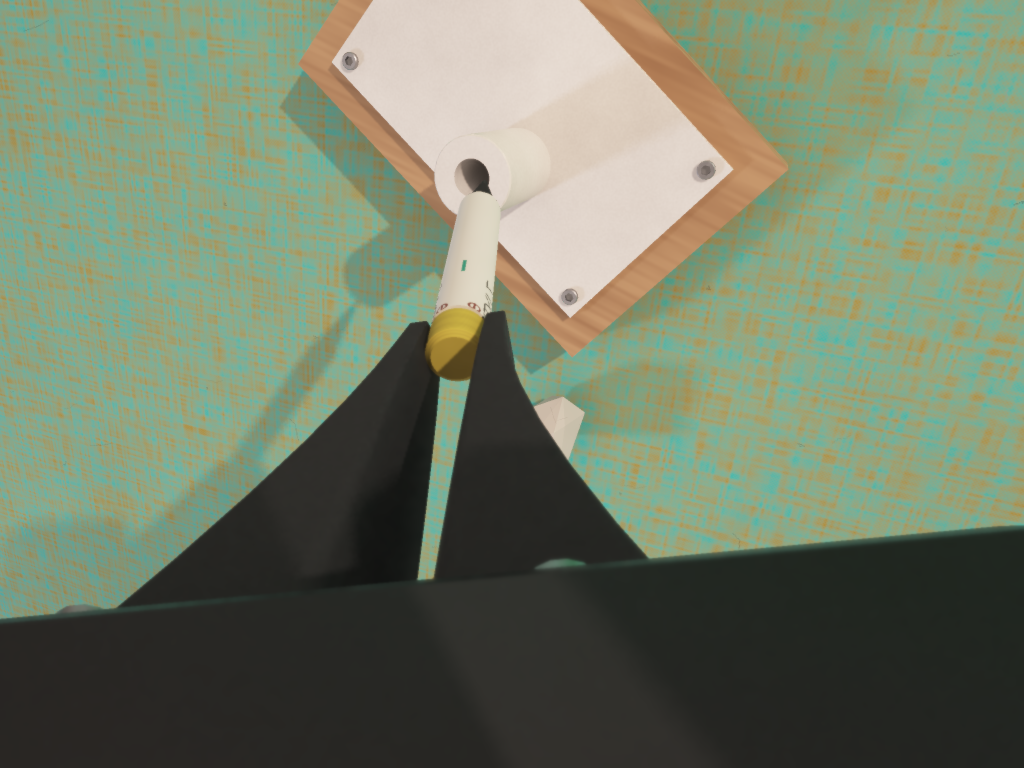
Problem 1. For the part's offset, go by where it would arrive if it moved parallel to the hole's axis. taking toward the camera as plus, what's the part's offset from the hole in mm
+8.9 mm
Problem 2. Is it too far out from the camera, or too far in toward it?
Too far in toward the camera, 8.9 mm.
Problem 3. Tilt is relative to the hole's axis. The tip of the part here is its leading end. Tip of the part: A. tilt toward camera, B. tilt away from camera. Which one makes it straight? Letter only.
A
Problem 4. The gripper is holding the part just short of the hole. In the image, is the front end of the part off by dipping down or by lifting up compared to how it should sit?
up
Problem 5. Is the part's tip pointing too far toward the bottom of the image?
No
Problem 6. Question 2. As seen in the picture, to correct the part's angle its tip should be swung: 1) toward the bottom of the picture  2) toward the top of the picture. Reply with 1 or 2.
1
